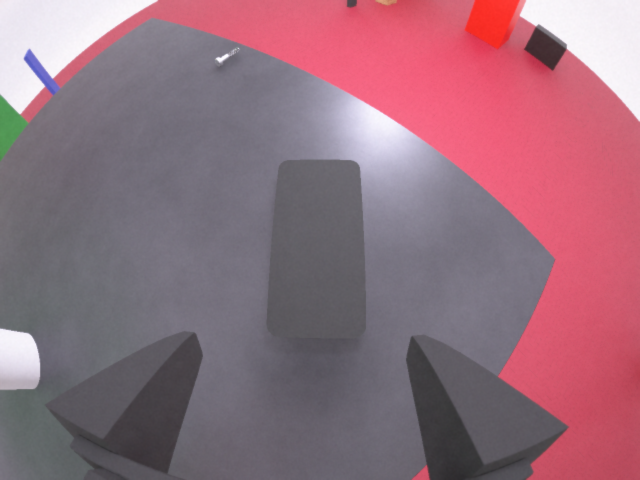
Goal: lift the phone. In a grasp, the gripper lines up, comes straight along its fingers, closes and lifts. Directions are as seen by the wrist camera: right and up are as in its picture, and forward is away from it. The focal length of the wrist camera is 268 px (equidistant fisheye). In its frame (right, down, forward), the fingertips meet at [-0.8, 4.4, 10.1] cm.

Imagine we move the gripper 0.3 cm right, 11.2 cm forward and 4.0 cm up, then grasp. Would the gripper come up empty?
Yes.

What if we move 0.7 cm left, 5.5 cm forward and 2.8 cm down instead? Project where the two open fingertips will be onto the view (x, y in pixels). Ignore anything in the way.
[228, 351] and [366, 354]

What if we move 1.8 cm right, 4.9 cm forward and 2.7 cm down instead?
[264, 357] and [408, 355]

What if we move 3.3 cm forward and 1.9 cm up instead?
[222, 288] and [390, 289]

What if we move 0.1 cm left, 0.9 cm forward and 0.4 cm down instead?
[206, 343] and [398, 346]
